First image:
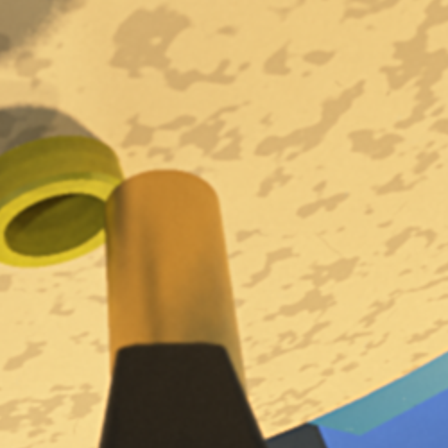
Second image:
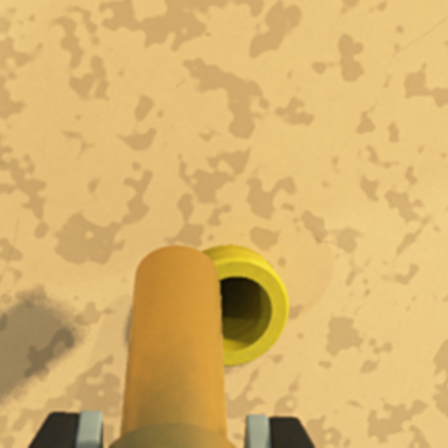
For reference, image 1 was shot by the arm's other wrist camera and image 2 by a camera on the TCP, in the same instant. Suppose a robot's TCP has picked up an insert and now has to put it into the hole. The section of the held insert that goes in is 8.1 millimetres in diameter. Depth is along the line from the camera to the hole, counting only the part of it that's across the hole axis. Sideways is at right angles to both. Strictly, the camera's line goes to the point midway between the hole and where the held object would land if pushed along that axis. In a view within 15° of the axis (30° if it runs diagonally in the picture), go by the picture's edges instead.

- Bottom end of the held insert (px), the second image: (176, 280)
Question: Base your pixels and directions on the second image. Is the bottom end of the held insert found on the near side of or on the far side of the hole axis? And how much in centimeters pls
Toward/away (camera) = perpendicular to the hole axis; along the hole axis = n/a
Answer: Near side, 0.87 cm
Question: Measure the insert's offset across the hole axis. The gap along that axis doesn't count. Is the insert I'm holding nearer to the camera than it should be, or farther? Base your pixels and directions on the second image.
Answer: It's nearer than it should be.
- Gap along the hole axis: 0.49 cm
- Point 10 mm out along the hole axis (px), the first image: (93, 341)
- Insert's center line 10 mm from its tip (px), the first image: (172, 326)
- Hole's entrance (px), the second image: (233, 314)
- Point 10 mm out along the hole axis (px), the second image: (259, 360)
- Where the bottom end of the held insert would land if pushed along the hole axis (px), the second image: (168, 261)
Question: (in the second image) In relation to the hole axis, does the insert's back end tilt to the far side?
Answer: Yes
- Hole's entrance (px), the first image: (56, 225)
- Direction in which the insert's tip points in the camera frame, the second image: [0.01, -0.45, 0.89]
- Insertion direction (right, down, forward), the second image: [-0.18, -0.20, 0.96]
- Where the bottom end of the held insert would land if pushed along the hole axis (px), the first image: (140, 155)
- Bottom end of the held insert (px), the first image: (161, 210)
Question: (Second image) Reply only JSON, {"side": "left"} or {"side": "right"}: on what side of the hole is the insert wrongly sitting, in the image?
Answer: {"side": "left"}
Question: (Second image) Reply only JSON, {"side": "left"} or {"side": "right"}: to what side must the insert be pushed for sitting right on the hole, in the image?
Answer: {"side": "right"}
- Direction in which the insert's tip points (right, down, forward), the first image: [0.00, -0.67, 0.75]
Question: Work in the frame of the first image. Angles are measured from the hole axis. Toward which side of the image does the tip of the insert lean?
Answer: Right
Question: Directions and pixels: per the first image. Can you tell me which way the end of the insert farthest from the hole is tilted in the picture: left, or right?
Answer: Left
